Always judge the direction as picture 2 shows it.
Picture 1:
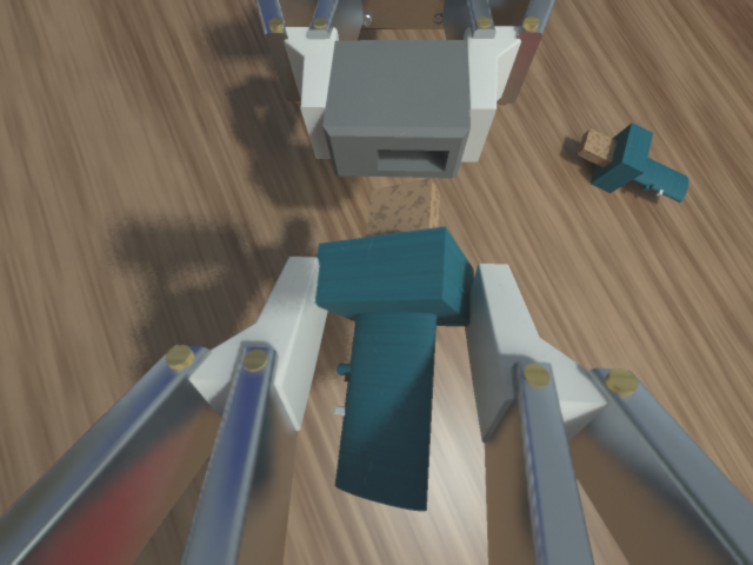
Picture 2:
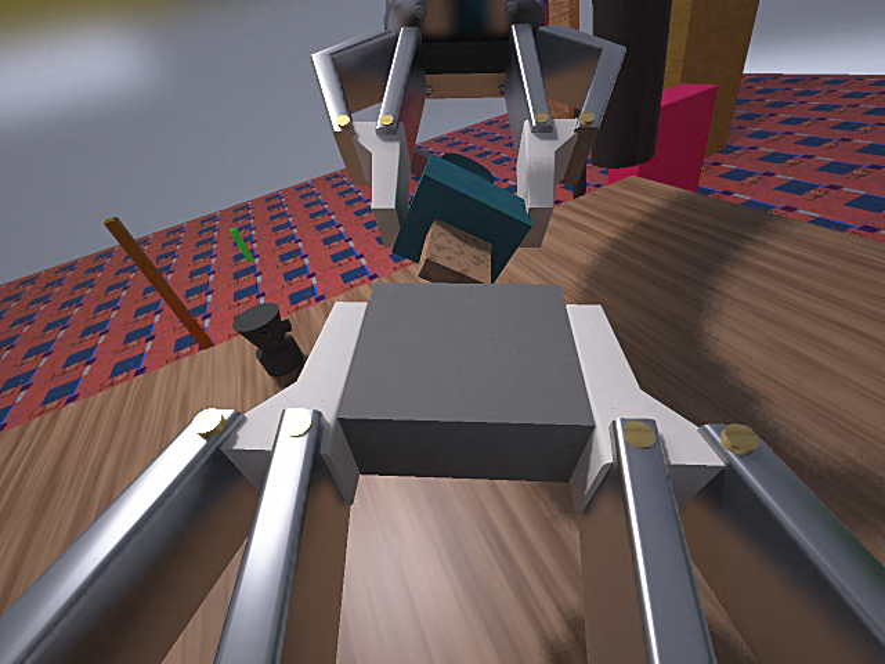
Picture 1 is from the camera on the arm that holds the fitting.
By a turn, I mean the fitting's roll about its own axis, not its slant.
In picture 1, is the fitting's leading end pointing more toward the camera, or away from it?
away
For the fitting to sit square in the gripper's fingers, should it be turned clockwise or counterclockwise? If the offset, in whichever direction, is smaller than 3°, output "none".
counterclockwise
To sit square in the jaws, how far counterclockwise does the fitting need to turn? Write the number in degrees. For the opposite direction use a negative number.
+26
